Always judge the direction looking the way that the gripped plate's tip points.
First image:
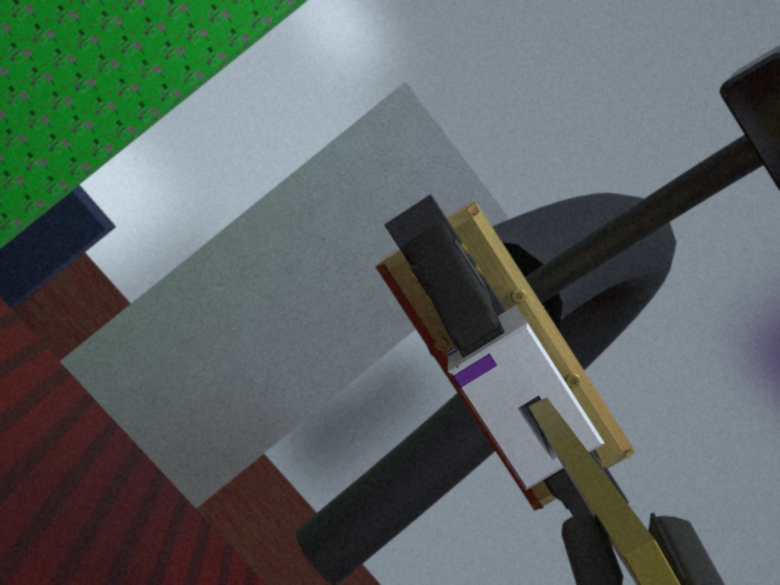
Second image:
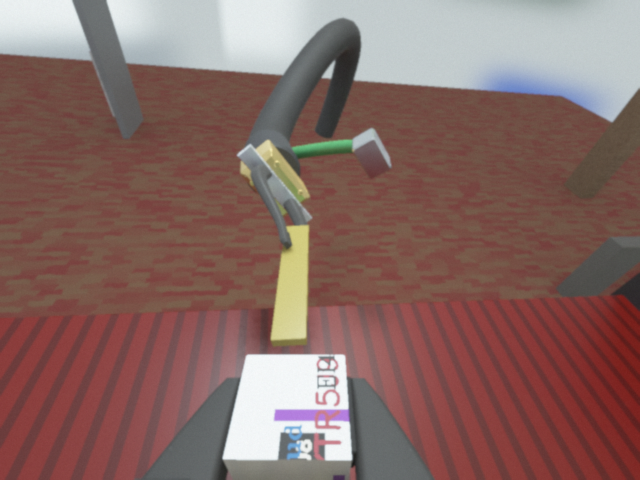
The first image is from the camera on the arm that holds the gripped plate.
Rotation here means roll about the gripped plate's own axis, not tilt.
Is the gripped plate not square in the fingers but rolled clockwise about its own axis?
no

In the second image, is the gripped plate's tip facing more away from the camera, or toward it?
toward

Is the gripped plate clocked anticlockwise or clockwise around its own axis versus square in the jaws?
anticlockwise
